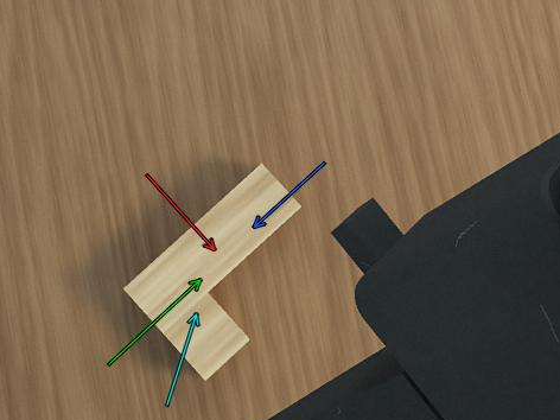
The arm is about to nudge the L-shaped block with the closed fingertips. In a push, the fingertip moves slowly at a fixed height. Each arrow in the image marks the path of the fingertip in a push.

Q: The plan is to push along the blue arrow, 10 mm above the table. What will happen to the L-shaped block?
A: It slides along with almost no turn.
